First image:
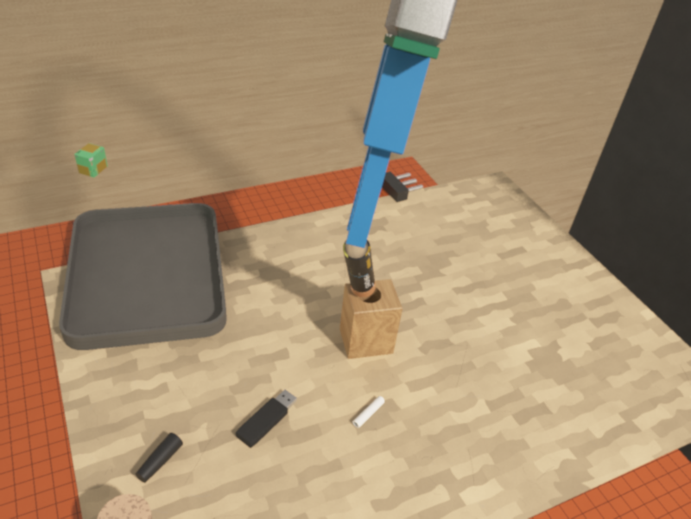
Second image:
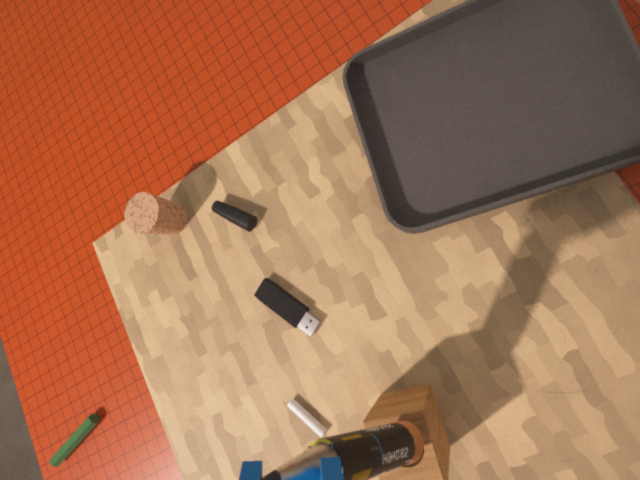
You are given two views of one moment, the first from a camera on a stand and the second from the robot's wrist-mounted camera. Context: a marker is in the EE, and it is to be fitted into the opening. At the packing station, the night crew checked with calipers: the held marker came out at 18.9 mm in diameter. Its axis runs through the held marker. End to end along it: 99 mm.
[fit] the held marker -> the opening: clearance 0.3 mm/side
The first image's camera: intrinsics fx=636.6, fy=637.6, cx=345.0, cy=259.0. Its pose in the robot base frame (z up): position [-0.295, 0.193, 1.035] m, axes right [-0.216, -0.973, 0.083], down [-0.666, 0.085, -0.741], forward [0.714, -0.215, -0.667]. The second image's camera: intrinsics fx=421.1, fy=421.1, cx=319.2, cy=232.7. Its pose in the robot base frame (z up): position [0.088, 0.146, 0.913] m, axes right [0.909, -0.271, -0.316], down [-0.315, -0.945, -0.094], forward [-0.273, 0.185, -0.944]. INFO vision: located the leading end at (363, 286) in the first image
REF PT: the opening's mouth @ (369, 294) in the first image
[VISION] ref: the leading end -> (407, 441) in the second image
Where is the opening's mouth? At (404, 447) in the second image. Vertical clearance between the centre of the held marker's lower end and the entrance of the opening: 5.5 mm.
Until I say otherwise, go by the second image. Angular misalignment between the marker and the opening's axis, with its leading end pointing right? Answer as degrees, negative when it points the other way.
24
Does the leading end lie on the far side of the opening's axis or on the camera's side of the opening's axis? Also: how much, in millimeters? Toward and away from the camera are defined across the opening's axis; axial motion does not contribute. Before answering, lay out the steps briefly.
The second image: leading end at (407, 441), opening at (404, 447)
The first image: leading end at (363, 286), opening at (369, 294)
Let g be the gap along the axis, d the offset away from the second image's camera, and s the offset to the right in the second image
s ≈ 0.3 mm
In the second image it looks -3.0 mm out along the axis: 0.38 g + 0.93 d = -3.0
In the first image it looks 5.1 mm out along the axis: 0.71 g - 0.18 d + 0.68 s = 5.1
Solving: g = 5.5 mm, d = -5.5 mm
=> 5.5 mm to the camera's side
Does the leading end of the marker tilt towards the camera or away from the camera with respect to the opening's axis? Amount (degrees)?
1 degree away
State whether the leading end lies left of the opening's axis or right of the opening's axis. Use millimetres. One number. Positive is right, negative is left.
0.3
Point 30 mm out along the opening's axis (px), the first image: (373, 265)
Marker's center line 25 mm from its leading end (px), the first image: (360, 272)
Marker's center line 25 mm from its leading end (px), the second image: (379, 449)
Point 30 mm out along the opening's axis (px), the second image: (396, 473)
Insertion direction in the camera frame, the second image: [0.32, 0.09, 0.94]
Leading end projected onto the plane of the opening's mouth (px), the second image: (408, 437)
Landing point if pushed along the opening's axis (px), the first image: (362, 291)
